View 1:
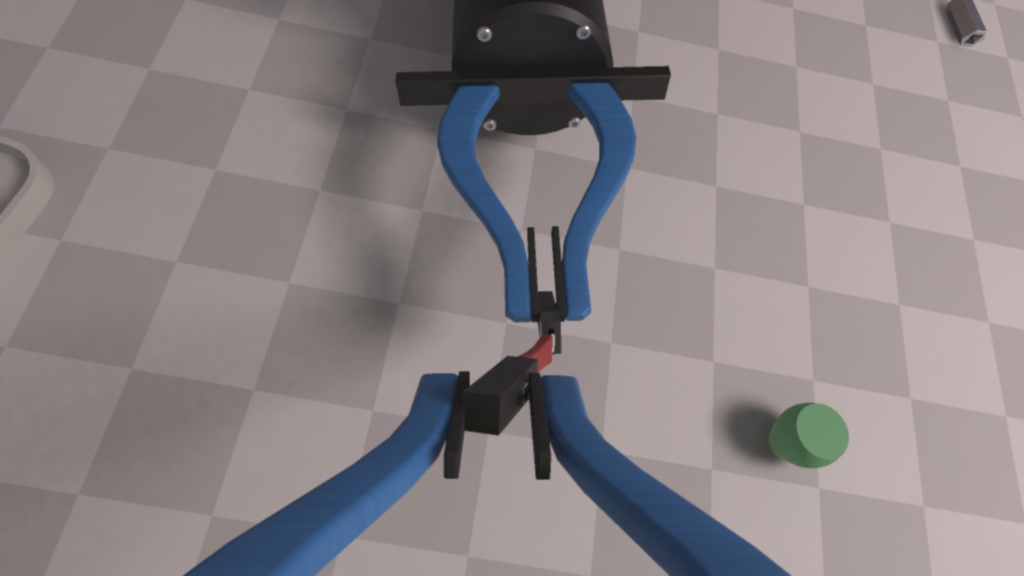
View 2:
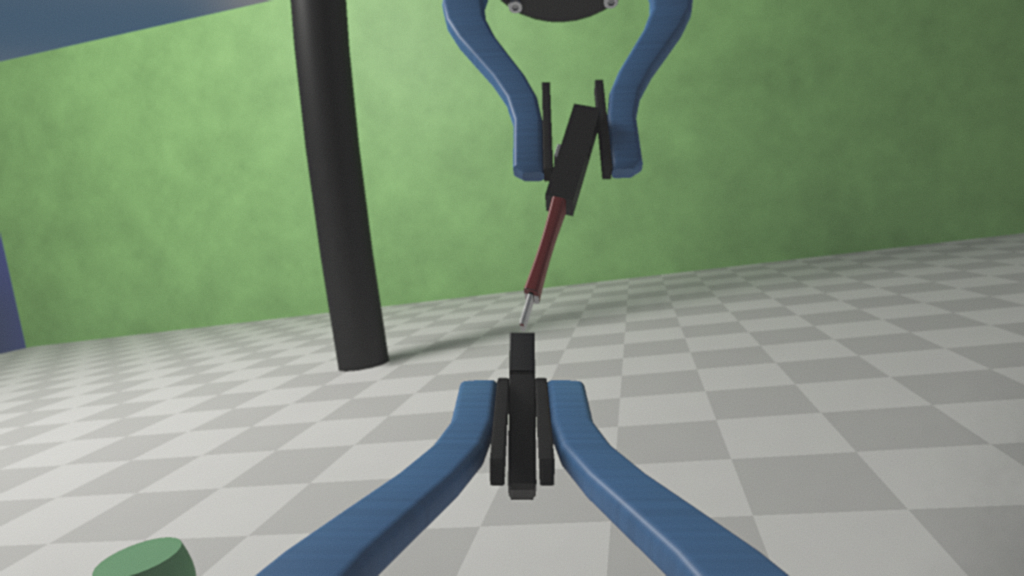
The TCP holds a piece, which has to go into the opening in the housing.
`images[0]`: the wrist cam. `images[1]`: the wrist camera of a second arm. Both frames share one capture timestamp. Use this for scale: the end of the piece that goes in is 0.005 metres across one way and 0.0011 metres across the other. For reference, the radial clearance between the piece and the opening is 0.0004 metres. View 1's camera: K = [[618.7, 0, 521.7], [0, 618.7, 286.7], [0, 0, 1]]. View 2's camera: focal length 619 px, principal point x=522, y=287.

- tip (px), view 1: x=552, y=343
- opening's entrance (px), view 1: x=551, y=338
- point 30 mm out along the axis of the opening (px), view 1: x=561, y=384
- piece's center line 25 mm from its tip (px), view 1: x=529, y=365
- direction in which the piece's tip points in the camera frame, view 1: [0.25, -0.12, 0.96]
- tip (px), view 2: x=522, y=327
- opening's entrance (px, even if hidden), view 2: x=522, y=342
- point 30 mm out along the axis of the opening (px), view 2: x=522, y=230
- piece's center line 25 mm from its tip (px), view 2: x=551, y=229
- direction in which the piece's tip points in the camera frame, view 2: [-0.28, 0.88, -0.39]
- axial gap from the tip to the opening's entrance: 3.7 mm
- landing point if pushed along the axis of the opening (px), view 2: x=522, y=342
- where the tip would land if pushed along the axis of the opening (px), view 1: x=551, y=338
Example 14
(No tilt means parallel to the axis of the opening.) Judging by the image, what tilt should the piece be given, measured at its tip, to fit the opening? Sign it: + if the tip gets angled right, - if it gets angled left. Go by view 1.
-14.2°
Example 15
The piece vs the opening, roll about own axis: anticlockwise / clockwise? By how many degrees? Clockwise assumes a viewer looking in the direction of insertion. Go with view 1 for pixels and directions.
3.1 degrees clockwise
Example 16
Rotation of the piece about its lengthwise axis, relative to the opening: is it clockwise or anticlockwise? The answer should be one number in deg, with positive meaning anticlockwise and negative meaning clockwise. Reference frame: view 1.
-3.1
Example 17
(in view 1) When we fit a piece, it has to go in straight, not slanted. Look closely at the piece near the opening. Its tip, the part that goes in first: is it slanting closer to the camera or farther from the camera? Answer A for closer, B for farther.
B
